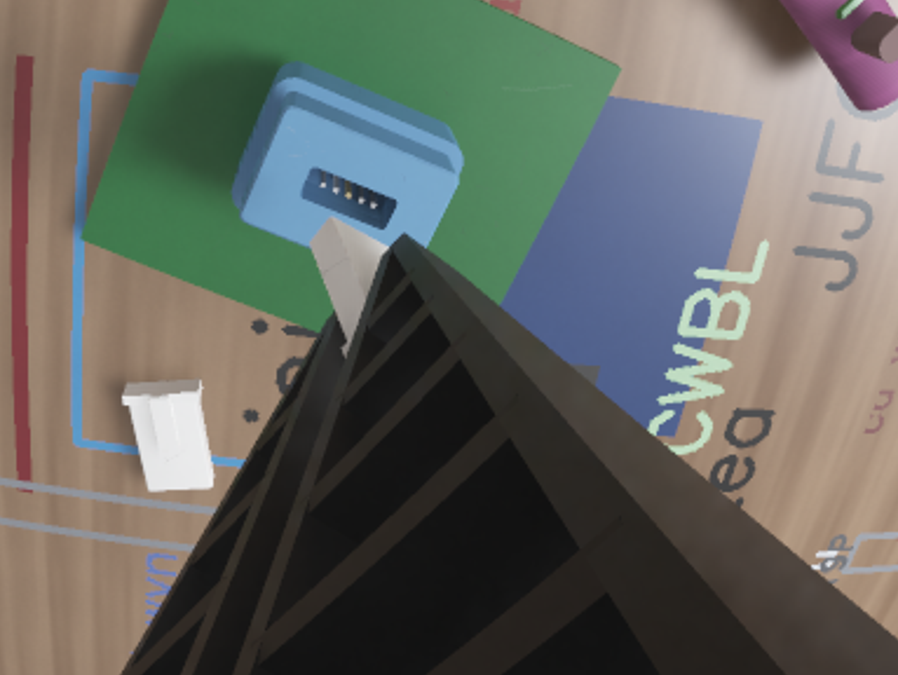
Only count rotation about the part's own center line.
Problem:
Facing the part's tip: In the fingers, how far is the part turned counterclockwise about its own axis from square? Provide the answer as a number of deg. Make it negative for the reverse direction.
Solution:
0
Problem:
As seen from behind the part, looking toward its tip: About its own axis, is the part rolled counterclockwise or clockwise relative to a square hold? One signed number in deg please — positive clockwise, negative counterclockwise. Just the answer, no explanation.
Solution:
0
